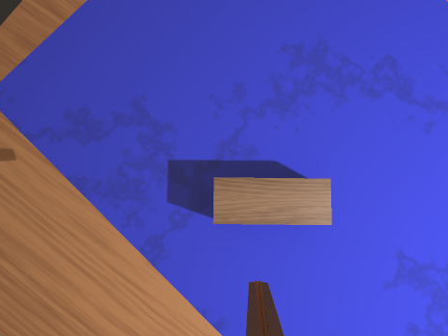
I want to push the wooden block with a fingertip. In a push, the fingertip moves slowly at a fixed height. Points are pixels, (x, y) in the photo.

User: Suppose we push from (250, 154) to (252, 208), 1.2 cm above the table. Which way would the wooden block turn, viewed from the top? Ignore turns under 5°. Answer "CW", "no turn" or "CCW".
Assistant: CCW

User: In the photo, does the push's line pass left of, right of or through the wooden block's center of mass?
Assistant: Left of it
